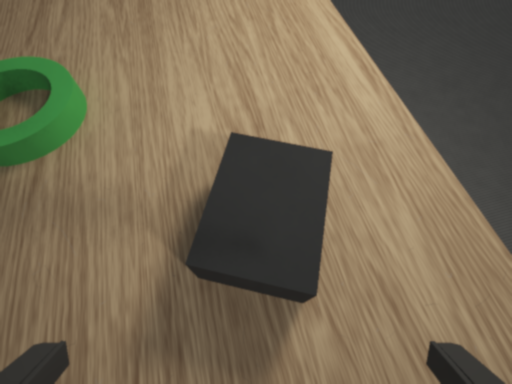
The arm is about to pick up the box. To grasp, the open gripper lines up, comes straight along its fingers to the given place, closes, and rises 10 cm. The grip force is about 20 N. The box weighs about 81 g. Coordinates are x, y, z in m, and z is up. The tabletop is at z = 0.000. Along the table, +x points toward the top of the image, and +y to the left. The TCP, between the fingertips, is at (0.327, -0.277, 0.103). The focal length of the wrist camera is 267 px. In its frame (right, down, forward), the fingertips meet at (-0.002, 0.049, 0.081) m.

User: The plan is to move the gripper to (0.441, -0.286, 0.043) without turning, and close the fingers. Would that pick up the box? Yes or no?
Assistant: Yes

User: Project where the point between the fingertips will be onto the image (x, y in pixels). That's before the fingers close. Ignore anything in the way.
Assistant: (265, 156)

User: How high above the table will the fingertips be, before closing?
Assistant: 0.043 m

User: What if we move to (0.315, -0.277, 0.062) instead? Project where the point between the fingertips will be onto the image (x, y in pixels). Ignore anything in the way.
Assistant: (249, 377)

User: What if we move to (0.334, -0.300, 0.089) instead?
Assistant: (313, 324)

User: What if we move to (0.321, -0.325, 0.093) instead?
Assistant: (394, 369)

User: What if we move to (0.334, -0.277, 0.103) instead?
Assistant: (250, 326)
